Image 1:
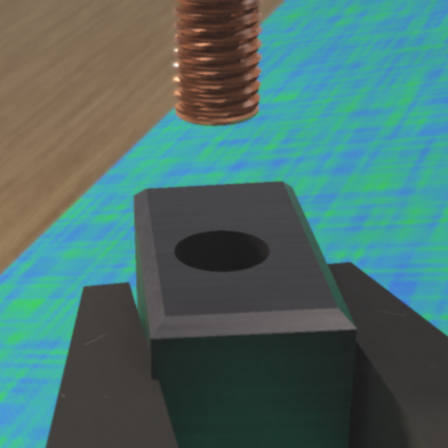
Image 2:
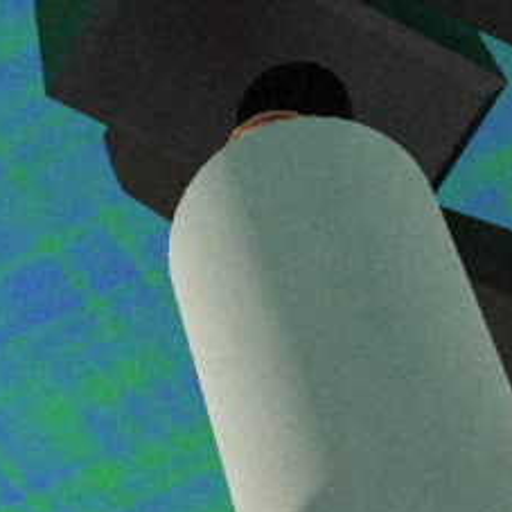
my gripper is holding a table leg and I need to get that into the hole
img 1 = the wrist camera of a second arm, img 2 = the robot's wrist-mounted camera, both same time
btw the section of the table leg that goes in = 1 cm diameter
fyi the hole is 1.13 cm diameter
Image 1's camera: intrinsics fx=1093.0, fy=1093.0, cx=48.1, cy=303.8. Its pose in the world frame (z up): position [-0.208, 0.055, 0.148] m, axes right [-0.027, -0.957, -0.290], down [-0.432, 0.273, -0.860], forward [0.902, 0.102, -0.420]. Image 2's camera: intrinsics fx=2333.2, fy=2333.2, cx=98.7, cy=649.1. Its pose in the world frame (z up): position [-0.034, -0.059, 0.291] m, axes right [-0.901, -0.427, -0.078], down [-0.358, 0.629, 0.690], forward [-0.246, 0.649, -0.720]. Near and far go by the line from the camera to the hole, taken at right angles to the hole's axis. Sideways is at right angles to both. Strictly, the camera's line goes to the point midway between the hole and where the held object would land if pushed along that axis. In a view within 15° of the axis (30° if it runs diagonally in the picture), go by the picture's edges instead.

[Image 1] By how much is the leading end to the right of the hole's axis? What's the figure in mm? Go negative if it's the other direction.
-0.7

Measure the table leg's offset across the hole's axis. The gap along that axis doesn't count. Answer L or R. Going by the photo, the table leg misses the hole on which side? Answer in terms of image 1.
L
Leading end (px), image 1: (216, 112)
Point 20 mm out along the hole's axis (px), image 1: (222, 87)

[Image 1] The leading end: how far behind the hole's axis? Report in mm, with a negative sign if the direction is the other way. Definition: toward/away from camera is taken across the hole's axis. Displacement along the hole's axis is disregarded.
+4.4

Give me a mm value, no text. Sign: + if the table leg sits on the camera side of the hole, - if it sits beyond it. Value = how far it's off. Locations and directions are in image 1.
-4.4
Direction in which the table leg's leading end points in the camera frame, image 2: [-0.06, -0.55, 0.83]

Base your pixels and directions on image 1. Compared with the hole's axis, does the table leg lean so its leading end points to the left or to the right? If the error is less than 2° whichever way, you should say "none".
none
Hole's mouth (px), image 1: (221, 250)
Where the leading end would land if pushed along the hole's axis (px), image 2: (255, 99)
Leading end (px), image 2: (275, 160)
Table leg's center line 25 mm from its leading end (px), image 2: (314, 275)
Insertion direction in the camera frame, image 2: [-0.06, -0.55, 0.83]
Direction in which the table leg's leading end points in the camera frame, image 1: [0.07, 0.88, 0.48]
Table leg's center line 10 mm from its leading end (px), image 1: (217, 26)

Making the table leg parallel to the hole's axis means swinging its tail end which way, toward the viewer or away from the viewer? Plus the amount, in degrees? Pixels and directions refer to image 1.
0°
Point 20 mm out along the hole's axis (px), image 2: (324, 198)
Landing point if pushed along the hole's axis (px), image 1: (216, 234)
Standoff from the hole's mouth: 15.6 mm
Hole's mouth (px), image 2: (294, 118)
